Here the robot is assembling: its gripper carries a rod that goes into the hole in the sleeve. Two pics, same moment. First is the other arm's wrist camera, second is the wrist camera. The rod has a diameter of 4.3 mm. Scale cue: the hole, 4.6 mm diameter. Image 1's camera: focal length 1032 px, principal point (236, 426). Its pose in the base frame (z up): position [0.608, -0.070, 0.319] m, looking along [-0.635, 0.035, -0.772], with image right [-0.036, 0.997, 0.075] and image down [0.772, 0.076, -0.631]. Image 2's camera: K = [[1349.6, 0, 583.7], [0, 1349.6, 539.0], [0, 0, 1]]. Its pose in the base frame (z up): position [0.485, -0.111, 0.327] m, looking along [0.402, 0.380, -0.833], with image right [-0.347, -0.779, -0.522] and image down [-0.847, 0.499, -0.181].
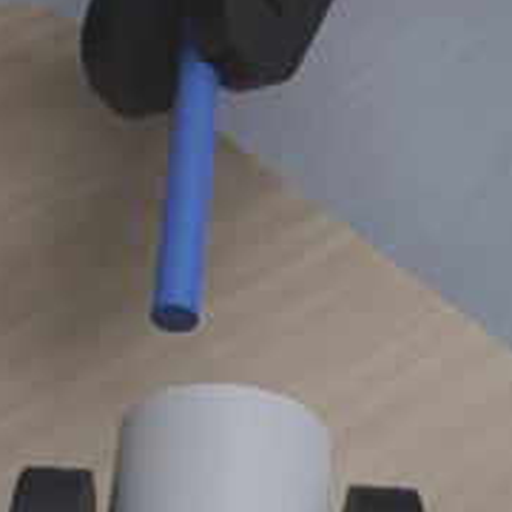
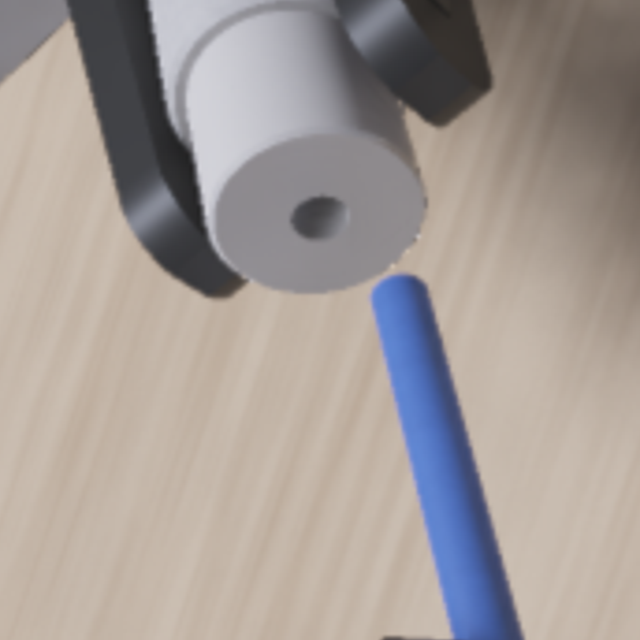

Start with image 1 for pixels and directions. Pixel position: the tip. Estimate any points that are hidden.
(174, 319)
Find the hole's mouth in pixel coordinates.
(224, 439)
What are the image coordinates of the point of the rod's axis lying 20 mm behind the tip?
(191, 152)
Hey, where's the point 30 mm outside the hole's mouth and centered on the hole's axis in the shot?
(240, 170)
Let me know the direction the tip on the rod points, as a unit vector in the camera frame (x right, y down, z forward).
[-0.05, 0.86, -0.50]
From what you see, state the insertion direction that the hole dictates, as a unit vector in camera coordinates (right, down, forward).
[-0.05, 0.86, -0.51]
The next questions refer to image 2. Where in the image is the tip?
(399, 295)
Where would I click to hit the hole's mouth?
(320, 218)
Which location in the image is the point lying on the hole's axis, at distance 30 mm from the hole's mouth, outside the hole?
(394, 527)
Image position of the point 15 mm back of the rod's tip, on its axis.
(441, 454)
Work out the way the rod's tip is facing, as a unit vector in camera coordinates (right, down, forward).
[-0.26, -0.81, 0.53]
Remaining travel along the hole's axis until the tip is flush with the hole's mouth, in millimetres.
12.0 mm
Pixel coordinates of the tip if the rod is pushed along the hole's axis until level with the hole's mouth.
(369, 183)
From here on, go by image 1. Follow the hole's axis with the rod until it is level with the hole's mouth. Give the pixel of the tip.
(163, 437)
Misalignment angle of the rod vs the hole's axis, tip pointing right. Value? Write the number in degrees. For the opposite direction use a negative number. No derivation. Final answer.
0
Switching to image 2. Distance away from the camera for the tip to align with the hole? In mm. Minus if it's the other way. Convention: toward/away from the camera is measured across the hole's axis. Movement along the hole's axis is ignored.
+2.4
